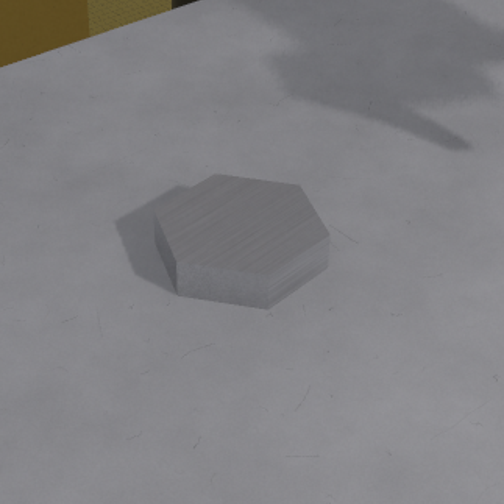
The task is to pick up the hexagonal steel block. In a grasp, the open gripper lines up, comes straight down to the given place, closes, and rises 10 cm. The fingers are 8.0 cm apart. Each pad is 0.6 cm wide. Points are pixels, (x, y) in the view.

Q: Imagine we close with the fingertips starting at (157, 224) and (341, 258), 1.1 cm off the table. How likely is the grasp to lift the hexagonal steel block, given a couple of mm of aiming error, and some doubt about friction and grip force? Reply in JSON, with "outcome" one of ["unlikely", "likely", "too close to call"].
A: {"outcome": "too close to call"}
